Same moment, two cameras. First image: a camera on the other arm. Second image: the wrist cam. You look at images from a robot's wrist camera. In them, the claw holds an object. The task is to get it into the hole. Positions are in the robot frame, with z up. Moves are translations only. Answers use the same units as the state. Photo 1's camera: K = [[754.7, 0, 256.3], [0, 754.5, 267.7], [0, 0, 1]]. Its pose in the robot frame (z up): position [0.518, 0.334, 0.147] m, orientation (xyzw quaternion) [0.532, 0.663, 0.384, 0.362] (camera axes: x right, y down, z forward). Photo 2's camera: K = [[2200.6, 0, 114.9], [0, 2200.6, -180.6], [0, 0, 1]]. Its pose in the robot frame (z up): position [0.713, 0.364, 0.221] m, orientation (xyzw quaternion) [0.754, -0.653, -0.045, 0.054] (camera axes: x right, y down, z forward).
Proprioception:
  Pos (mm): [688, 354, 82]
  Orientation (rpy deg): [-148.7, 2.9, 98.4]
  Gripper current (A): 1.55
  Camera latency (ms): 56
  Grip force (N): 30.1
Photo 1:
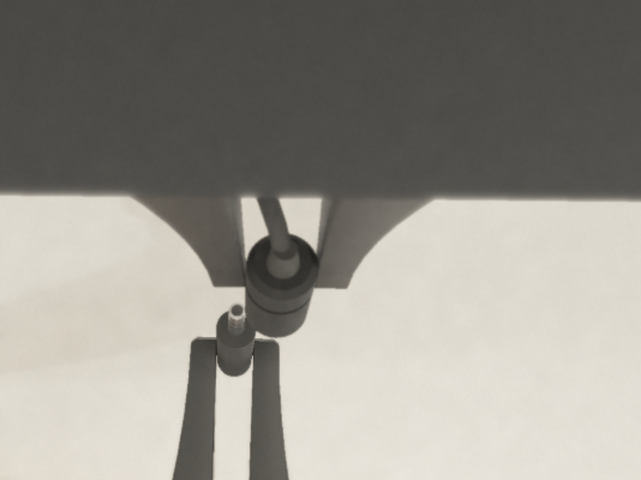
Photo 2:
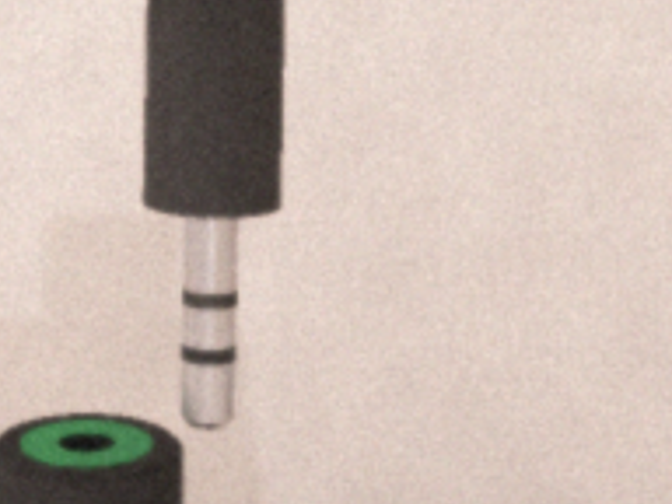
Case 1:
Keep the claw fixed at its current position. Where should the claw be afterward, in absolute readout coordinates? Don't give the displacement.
[688, 354, 82]
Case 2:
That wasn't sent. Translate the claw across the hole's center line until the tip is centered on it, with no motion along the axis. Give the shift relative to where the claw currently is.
[-1, 8, -1]
